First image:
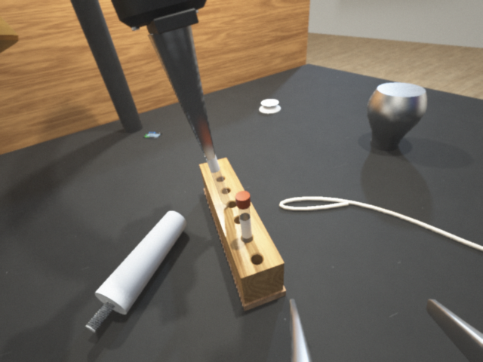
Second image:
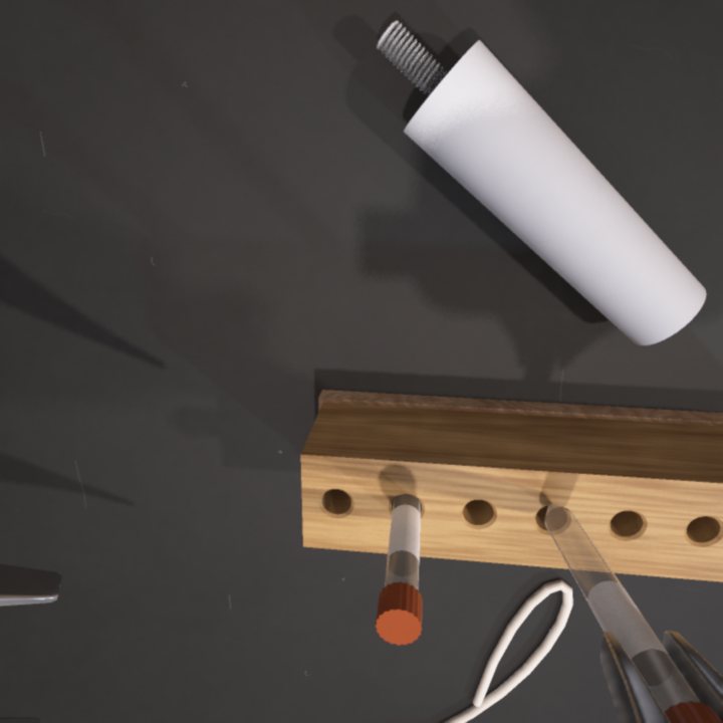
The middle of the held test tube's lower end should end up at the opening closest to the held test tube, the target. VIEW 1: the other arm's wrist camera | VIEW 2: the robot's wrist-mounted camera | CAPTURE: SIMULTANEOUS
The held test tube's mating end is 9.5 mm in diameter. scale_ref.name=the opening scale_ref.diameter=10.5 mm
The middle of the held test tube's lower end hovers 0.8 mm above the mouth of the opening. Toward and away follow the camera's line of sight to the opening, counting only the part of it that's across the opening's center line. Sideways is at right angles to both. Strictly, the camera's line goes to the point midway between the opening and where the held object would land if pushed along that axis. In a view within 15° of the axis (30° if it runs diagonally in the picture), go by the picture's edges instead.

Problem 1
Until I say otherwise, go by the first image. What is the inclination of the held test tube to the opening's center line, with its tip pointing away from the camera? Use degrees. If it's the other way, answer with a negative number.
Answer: -4

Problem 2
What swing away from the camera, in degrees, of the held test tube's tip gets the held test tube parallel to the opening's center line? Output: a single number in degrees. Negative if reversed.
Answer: 4

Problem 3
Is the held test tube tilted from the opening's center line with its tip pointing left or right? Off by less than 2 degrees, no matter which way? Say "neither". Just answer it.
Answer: right

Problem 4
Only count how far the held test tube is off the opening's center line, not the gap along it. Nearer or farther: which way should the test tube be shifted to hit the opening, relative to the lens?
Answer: Farther

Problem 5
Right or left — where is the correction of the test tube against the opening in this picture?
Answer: Right

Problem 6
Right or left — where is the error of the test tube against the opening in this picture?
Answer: Left
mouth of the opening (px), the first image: (232, 204)
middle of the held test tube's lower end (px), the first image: (227, 205)
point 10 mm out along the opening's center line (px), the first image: (230, 197)
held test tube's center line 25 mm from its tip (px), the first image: (221, 187)
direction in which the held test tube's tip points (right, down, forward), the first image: [0.22, 0.79, 0.57]
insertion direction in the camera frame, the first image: [0.09, 0.78, 0.61]
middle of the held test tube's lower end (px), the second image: (551, 507)
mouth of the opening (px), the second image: (552, 519)
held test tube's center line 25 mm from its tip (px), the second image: (578, 550)
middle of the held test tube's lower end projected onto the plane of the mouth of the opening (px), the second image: (551, 506)
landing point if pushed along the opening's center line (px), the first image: (227, 206)

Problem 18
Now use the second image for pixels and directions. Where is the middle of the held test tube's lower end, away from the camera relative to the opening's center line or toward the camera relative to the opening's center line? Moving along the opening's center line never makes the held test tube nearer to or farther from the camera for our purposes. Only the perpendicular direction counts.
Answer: toward

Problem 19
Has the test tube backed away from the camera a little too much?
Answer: No
